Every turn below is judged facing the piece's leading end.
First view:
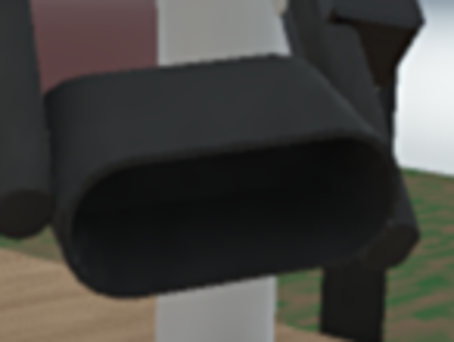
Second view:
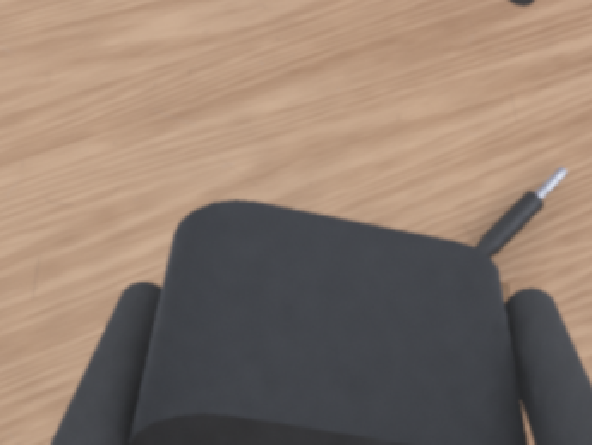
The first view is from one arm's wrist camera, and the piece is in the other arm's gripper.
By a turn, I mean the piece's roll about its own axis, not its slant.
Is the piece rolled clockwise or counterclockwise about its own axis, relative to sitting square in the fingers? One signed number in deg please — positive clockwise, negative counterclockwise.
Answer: -15
